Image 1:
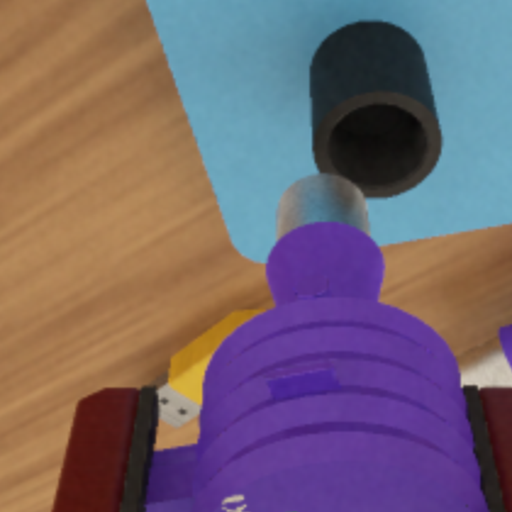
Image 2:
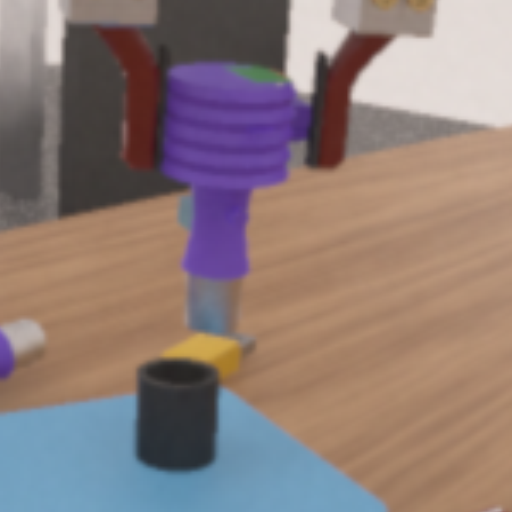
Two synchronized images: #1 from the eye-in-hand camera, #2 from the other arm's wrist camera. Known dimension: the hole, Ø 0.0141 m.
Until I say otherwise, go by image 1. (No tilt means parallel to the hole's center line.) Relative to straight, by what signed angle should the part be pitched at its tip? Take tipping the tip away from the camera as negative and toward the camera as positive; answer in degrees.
+5°

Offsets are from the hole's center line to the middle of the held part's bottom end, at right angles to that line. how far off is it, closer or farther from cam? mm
farther, 2.7 mm

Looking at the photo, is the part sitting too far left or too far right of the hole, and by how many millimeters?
Too far left, 8.4 mm

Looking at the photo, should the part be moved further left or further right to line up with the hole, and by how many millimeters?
Further right, 8.4 mm

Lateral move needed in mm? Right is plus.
8.4 mm
